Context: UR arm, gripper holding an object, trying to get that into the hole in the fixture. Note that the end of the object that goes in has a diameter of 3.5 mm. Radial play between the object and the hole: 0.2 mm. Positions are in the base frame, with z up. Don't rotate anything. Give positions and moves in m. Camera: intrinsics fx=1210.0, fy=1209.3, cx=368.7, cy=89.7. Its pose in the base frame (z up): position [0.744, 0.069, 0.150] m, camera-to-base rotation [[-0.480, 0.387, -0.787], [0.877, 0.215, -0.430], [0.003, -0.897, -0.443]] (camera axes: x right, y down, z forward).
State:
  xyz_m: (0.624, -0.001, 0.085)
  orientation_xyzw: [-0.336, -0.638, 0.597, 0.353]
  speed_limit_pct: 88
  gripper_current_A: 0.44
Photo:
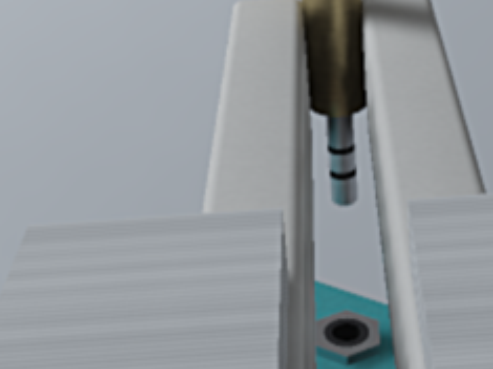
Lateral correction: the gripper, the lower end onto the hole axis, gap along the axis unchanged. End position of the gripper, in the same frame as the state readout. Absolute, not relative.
(0.629, 0.002, 0.085)

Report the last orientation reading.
[-0.336, -0.638, 0.597, 0.353]

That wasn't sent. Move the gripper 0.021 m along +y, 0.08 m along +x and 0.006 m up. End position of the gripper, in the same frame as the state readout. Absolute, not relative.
(0.704, 0.020, 0.091)
